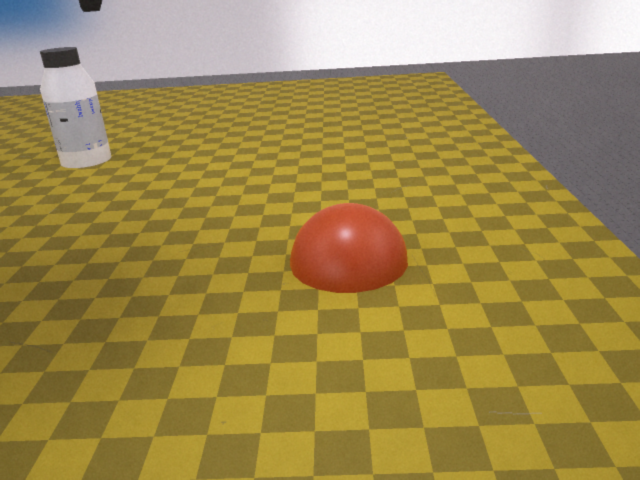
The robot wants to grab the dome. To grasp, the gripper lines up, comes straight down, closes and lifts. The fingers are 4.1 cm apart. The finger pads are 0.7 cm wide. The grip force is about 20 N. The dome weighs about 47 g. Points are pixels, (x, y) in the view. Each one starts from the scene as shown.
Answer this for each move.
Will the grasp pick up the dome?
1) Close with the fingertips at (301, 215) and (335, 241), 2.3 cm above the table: No.
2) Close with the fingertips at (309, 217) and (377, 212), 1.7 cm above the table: No.
